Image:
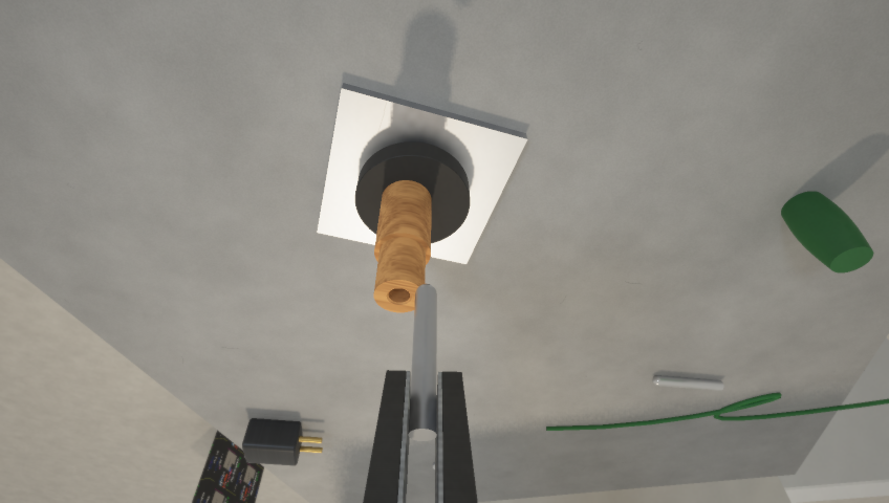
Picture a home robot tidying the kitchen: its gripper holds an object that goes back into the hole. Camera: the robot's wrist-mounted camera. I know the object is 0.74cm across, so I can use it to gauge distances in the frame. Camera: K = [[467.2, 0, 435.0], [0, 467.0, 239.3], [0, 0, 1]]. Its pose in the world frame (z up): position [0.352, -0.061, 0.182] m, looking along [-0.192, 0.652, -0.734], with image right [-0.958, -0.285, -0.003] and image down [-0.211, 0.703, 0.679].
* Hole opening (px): x=399, y=296
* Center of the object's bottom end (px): x=426, y=286
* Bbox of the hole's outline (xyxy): [388, 289, 409, 303]
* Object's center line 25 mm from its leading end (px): x=424, y=348
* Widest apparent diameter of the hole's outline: 22 px
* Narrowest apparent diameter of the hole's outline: 14 px
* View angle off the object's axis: 48 deg
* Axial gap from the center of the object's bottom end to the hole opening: 3.3 mm
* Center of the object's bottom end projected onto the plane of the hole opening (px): x=426, y=279
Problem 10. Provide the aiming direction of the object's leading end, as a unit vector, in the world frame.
[0.00, 0.00, -1.00]
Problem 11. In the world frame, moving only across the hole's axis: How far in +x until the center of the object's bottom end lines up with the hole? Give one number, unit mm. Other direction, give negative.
6.9
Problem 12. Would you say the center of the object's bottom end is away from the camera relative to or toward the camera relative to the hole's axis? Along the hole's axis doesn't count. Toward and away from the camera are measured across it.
Toward
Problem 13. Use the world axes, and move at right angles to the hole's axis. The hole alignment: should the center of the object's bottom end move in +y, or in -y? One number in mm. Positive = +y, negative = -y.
11.7
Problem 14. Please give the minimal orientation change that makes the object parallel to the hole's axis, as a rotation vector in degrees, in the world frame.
[0, 0, 0]
